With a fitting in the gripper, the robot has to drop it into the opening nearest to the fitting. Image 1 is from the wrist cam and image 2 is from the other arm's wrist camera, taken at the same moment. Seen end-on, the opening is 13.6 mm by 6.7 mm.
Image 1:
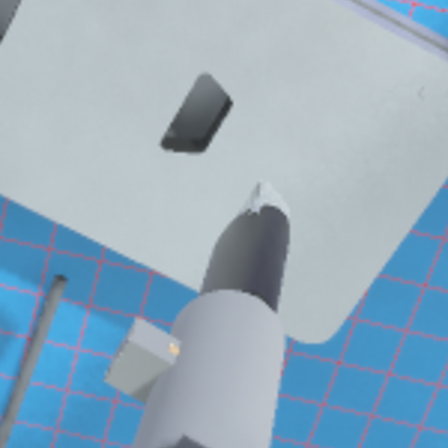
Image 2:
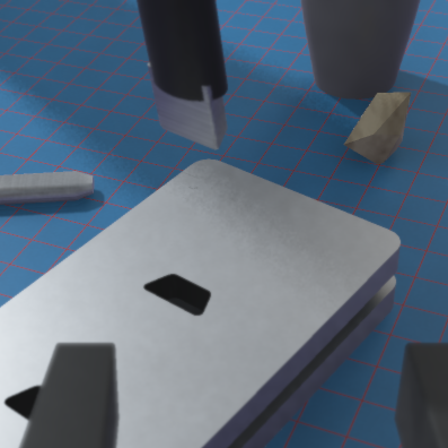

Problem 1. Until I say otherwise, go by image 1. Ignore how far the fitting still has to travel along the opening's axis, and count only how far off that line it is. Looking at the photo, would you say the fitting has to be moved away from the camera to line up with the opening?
No
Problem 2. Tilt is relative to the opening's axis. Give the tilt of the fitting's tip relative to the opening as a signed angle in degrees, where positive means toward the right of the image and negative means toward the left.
+7°
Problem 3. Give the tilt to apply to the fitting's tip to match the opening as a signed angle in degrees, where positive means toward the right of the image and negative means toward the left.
-7°
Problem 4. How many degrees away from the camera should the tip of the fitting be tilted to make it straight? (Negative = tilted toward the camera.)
-5°
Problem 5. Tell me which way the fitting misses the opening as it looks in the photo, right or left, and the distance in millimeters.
Right, 6.7 millimeters
